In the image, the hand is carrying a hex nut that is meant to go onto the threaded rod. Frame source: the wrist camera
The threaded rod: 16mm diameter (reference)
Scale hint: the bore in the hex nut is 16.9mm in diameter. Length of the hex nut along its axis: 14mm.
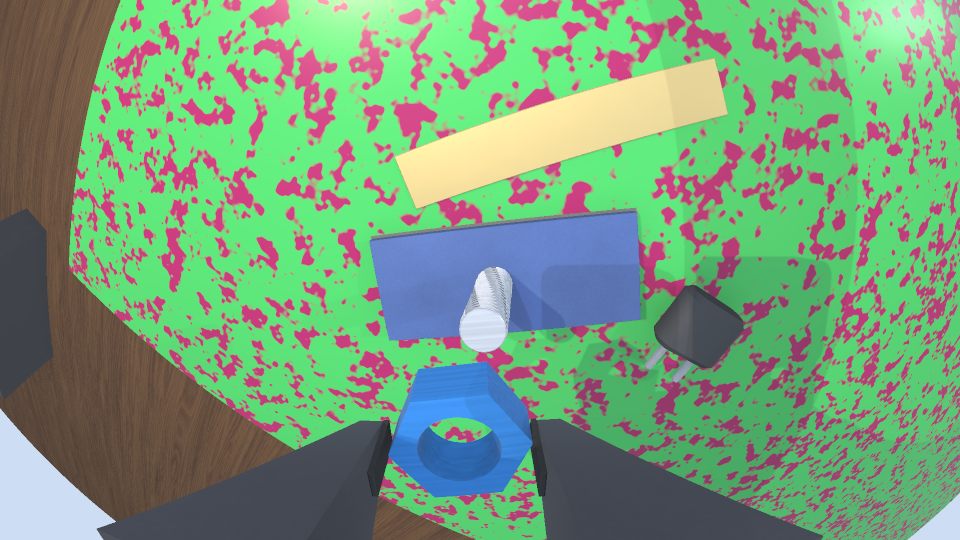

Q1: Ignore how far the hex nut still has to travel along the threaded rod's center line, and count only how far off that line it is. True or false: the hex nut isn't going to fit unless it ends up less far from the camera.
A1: True
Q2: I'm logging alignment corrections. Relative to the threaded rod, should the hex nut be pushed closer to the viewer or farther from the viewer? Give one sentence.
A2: It should be pushed closer to the viewer.
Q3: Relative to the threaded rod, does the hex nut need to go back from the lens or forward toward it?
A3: Forward toward the lens, 0.9 mm.
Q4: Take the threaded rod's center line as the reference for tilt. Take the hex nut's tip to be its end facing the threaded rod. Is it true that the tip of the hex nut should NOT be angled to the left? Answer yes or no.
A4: yes
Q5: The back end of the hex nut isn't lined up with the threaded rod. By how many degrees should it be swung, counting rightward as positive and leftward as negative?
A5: -6°
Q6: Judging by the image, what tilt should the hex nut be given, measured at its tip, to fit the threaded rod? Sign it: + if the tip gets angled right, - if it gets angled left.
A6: 6°
